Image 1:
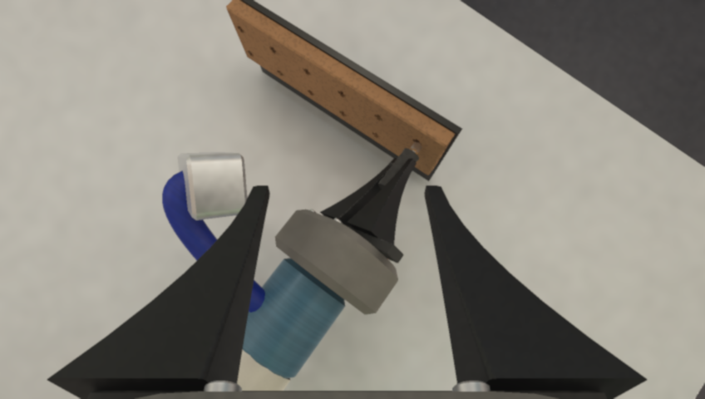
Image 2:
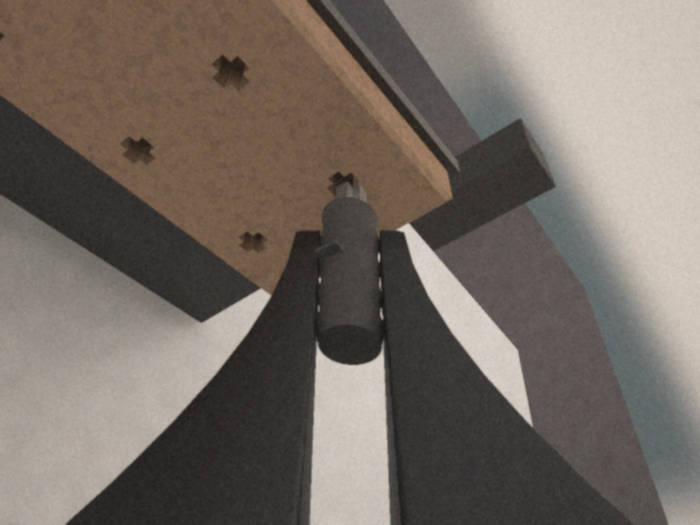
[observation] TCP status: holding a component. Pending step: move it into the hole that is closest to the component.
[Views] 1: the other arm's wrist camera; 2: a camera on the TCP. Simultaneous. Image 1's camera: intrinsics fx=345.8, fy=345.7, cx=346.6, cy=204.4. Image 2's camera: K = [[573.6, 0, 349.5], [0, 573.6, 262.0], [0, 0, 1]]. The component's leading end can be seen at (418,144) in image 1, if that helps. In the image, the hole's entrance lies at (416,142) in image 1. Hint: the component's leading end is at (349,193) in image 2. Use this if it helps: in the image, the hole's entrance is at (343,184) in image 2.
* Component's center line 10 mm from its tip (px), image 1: (410,156)
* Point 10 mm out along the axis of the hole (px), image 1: (408,153)
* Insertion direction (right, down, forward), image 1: [0.59, -0.78, 0.21]
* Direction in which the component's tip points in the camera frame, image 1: [0.59, -0.78, 0.21]
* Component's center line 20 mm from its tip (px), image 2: (350,262)
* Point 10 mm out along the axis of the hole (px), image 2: (342,216)
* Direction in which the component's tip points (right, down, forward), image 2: [0.00, -0.71, 0.70]
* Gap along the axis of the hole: 0.13 cm
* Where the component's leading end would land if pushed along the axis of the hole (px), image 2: (349,189)
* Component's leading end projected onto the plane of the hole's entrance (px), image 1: (419,143)
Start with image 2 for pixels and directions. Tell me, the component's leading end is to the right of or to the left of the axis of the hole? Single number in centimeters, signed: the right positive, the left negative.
+0.14
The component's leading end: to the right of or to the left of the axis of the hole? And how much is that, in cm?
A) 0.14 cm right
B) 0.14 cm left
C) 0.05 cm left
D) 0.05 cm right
A
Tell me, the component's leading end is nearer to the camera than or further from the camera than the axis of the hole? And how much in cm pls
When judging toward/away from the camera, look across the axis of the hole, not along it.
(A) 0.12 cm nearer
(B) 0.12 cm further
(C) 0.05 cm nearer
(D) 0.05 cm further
B
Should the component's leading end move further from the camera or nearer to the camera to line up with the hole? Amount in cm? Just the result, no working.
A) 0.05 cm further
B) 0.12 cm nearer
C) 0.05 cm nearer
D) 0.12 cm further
B
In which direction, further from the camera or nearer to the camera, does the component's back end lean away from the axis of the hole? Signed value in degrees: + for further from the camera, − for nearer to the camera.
0
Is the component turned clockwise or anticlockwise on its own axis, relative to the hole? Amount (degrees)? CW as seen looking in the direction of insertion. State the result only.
7° clockwise
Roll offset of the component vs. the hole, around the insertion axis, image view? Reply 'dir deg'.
cw 7
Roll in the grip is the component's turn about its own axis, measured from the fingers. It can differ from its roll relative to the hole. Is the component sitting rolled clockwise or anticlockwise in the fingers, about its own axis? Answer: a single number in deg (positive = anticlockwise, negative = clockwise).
+32
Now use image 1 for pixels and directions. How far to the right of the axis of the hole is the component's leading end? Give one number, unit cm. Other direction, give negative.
+0.18
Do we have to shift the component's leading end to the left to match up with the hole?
Yes
